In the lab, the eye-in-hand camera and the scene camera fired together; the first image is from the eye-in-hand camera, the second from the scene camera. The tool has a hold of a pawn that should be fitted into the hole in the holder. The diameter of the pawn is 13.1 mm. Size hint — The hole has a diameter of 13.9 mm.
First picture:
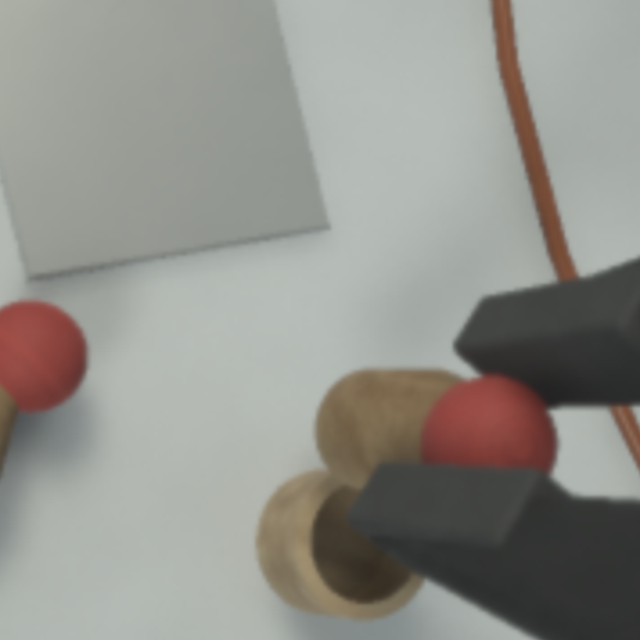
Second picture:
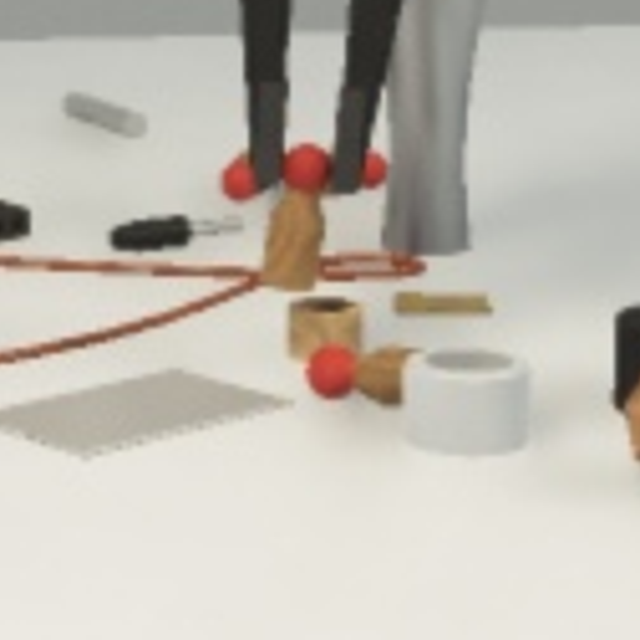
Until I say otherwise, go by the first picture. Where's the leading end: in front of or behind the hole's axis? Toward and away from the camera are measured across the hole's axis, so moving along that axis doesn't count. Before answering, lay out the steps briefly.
The first picture: leading end at (370, 429), hole at (366, 541)
The second picture: leading end at (286, 285), hole at (326, 305)
Let g be the gap along the axis, d the offset away from the first picture's camera, and s the offset downward in the first picture
s ≈ -12.2 mm
In the first picture it looks 0.4 mm out along the axis: 0.45 g + 0.89 d + 0.09 s = 0.4
In the second picture it looks 4.4 mm out along the axis: 0.97 g + 0.18 d + 0.13 s = 4.4
Solving: g = 6.5 mm, d = -1.6 mm
Final answer: in front

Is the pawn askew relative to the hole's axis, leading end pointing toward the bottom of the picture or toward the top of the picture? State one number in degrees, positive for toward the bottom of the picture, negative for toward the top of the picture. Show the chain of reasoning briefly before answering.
Leading end at (370, 429)
30 mm back along its center line: (505, 446)
If it were straight, that would be at (533, 398)
The difference has a component of 46.1 px toward the bottom of the picture
At about 11.98 px/mm, that's 46.1 / 11.98 = 3.8 mm
Its back end leans asin(3.8 / 30) = 7° that way, so its leading end points toward the top of the picture
Final answer: -7

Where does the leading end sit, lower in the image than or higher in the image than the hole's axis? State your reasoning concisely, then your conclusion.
Leading end at (370, 429), hole at (366, 541)
Gap along the axis ≈ 6.4 mm
Pushed straight in, it lands at (344, 434)
Its miss has a component of 109.2 px toward the top of the picture
Scale that way ≈ 8.92 px/mm
Offset = 109.2 / 8.92 = 12.2 mm
Final answer: higher

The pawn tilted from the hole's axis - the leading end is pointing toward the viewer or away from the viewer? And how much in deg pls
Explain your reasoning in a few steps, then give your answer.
If it were straight, the pawn would be seen about 28° from end-on
It's seen about 22° from end-on
Its back end leans 28 - 22 = 6° toward the viewer, so its leading end points away from the viewer
Final answer: away, 6°
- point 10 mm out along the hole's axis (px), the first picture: (409, 541)
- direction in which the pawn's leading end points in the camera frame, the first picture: [-0.35, -0.05, 0.93]
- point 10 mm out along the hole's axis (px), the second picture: (326, 262)
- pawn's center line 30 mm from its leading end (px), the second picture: (309, 156)
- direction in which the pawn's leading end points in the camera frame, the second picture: [-0.17, 0.98, 0.14]
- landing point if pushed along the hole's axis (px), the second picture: (286, 313)

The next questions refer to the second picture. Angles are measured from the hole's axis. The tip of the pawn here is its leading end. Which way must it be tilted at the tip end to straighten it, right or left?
right
